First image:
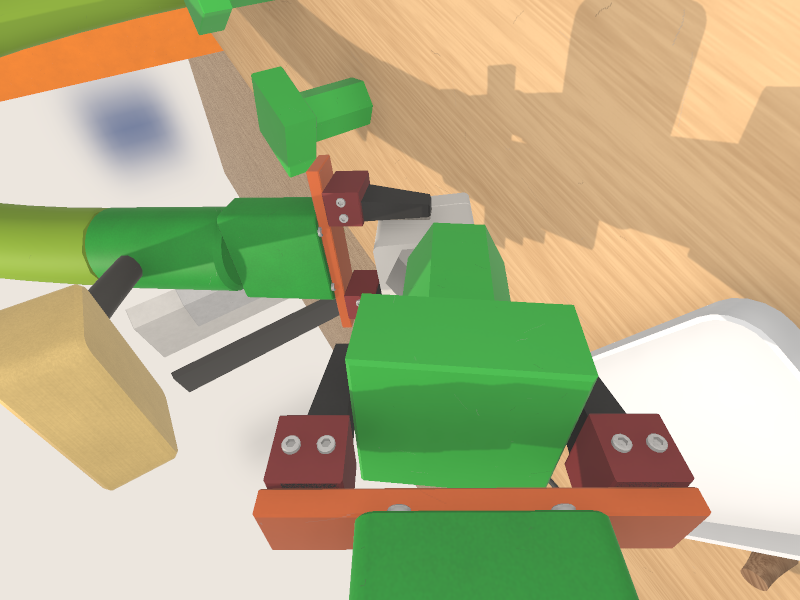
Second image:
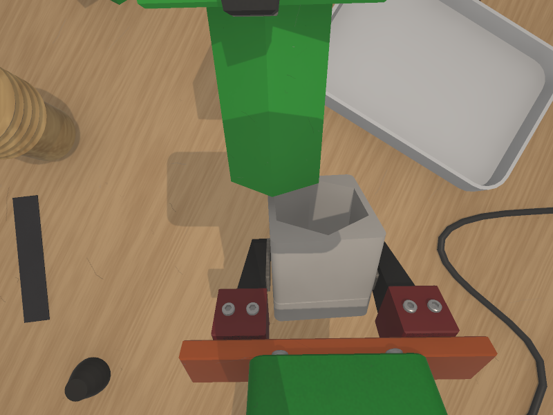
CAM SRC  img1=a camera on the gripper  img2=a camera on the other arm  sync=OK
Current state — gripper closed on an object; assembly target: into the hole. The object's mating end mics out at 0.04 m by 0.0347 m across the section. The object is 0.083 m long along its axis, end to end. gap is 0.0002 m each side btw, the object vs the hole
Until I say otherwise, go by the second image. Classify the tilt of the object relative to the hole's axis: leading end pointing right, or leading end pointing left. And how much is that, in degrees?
0 degrees

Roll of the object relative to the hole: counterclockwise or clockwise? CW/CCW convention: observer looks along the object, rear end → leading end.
clockwise

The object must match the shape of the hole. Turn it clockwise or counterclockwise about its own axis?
counterclockwise

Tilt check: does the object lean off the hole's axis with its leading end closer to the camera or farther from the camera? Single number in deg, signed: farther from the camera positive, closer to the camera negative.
3

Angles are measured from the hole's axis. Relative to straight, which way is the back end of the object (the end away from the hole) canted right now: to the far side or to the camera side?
Camera side

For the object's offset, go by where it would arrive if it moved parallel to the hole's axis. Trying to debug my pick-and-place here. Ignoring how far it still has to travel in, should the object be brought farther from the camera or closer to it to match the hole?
Closer

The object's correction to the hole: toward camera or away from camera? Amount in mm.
Toward camera, 10.7 mm.

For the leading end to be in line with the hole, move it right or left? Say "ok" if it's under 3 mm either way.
right

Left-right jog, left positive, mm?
-17.5 mm

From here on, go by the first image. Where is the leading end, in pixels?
[455, 260]

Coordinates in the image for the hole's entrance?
[428, 279]

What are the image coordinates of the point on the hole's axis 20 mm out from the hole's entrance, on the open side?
[428, 307]

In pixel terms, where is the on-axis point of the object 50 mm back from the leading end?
[456, 347]

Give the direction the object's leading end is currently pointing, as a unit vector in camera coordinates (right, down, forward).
[0.09, -0.64, 0.76]

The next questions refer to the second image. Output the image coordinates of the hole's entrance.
[318, 203]

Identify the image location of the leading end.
[276, 169]

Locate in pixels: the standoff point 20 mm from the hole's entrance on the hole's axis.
[321, 157]

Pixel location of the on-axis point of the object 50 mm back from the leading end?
[272, 31]

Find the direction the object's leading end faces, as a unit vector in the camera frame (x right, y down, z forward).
[0.02, 0.79, 0.61]

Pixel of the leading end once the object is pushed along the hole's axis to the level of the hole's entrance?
[276, 189]

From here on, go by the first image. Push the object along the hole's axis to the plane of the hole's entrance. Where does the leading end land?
[454, 247]
